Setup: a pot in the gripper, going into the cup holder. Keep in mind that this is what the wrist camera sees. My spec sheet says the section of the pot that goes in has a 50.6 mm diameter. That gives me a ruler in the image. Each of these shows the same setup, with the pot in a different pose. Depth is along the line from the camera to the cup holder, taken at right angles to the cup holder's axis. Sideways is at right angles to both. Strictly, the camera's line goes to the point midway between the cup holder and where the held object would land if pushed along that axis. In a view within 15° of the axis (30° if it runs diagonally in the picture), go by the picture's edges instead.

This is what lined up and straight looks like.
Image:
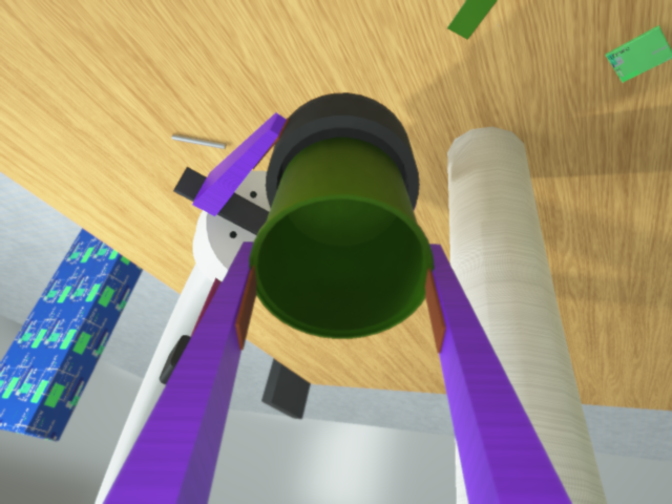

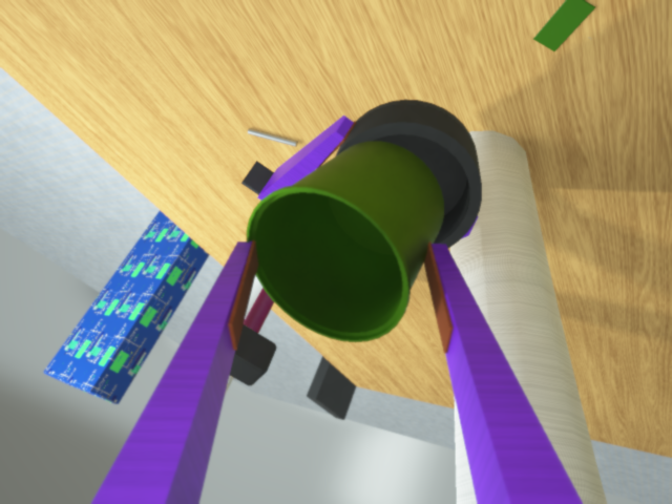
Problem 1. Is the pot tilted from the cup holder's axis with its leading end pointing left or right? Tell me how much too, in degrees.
16.2° right

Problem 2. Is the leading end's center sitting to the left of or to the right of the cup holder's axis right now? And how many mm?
7.4 mm left
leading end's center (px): x=382, y=202
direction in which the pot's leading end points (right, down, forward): [0.46, -0.52, 0.72]

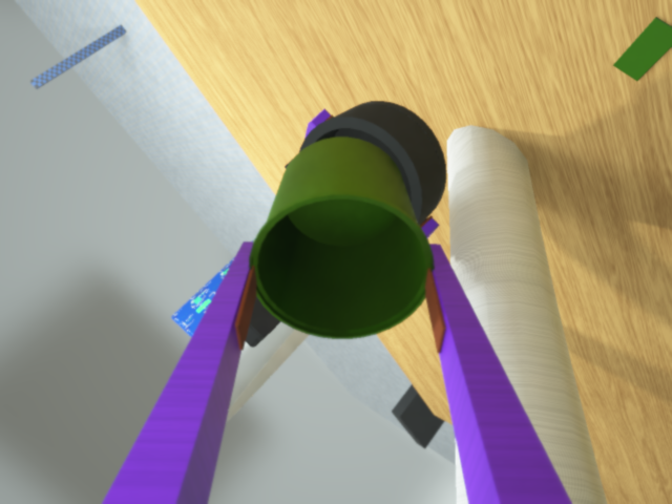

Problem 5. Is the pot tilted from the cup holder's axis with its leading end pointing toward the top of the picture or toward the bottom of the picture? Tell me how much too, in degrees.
23.3° up

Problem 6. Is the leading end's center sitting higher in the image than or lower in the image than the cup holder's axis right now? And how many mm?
0.8 mm higher

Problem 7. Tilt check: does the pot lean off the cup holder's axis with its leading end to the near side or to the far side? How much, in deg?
21.9° to the far side
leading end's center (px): x=342, y=196
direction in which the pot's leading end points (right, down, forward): [0.02, -0.60, 0.80]

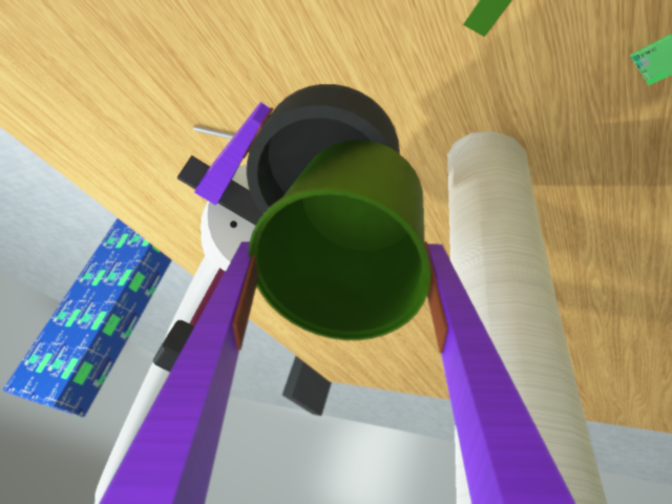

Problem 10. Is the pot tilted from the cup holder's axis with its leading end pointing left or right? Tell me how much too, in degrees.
5.3° right

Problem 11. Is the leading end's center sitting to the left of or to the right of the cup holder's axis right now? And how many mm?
16.8 mm right

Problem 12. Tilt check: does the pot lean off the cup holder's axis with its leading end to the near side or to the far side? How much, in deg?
1.3° to the far side
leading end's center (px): x=360, y=199
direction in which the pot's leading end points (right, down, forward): [0.20, -0.55, 0.81]

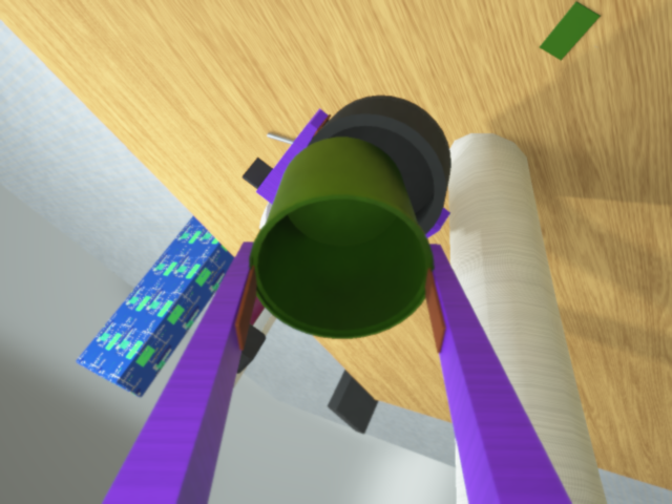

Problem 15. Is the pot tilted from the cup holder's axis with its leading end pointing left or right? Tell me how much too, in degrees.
14.9° left

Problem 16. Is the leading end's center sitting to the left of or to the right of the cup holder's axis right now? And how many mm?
8.3 mm left
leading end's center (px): x=342, y=196
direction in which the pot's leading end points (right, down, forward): [0.02, -0.60, 0.80]

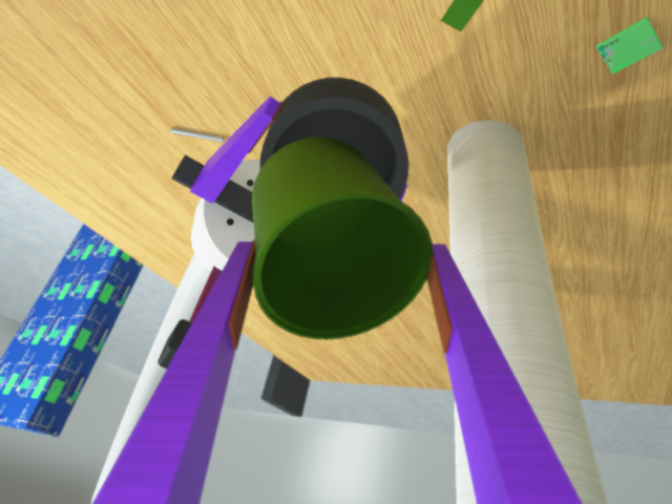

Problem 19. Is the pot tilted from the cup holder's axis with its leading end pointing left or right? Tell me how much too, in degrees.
14.4° left

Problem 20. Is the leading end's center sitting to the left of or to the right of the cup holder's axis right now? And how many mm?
7.1 mm left
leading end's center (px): x=315, y=196
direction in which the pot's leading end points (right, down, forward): [-0.23, -0.59, 0.78]

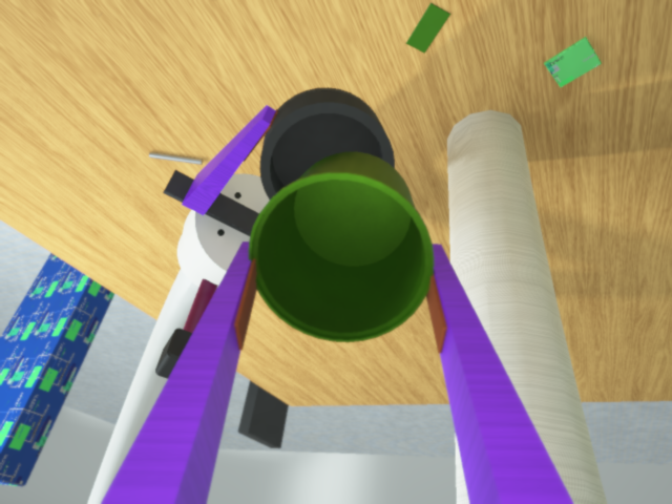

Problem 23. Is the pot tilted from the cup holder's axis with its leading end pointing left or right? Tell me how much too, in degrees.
8.7° right

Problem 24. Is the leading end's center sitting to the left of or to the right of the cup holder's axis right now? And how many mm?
7.2 mm right

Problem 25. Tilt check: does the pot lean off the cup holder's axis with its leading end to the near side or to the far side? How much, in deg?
10.8° to the far side
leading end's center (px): x=351, y=212
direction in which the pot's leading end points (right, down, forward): [0.11, -0.40, 0.91]

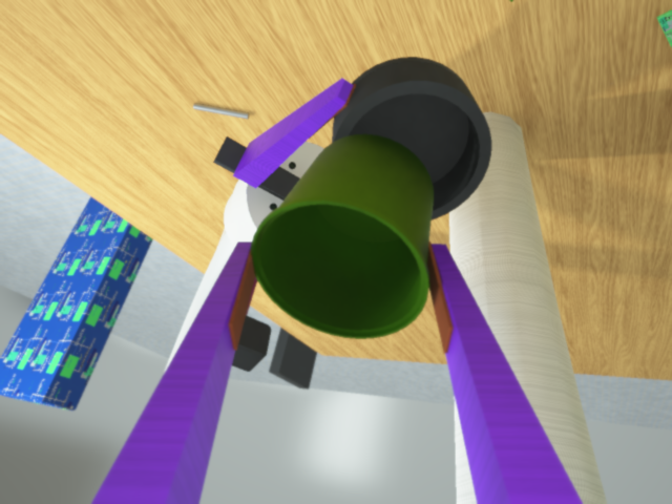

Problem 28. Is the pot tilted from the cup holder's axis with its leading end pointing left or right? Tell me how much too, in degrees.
14.3° right

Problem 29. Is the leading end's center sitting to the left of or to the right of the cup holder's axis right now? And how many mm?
17.8 mm left
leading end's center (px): x=369, y=193
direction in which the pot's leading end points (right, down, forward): [0.27, -0.63, 0.73]
